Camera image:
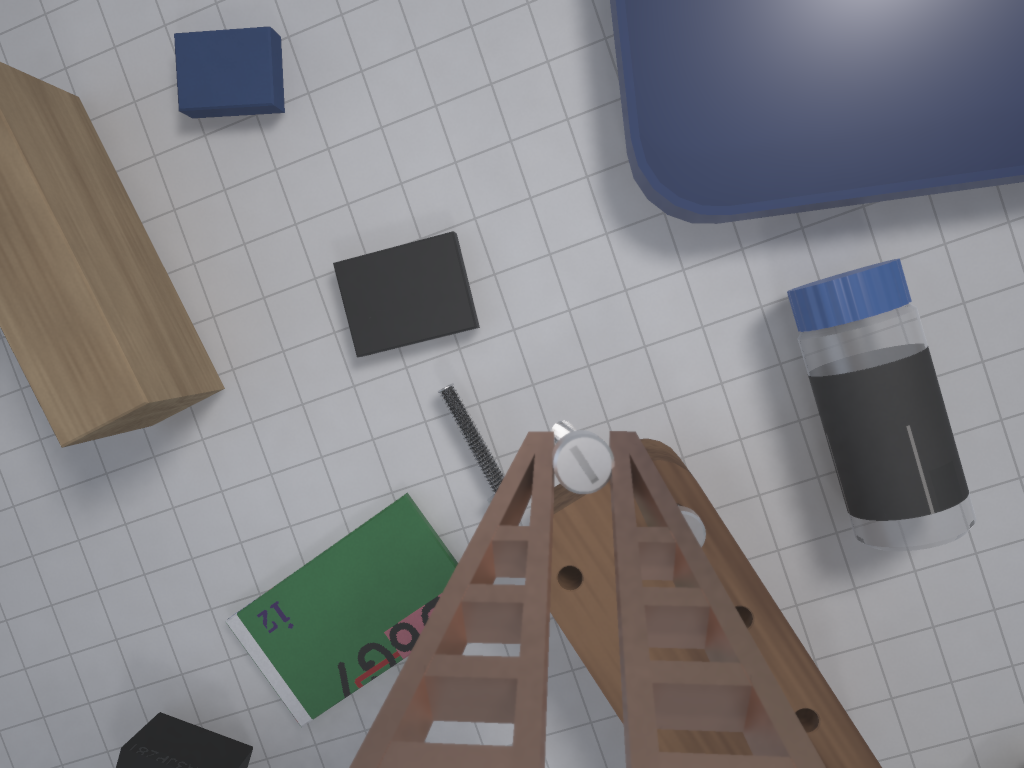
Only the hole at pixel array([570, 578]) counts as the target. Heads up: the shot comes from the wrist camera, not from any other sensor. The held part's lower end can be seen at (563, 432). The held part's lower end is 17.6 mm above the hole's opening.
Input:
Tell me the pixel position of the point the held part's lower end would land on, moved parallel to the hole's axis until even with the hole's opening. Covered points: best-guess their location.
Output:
(564, 422)
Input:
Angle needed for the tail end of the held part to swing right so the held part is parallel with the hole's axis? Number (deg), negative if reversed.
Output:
-7
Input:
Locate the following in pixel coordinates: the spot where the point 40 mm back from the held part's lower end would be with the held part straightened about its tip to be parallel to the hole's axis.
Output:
(558, 463)
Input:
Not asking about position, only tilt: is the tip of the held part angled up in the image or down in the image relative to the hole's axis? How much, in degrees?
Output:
Down, 1°
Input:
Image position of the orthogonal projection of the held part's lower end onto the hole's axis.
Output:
(569, 602)
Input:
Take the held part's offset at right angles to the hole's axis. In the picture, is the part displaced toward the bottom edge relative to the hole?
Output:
No
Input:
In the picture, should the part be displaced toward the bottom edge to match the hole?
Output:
Yes
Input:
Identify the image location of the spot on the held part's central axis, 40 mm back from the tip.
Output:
(582, 461)
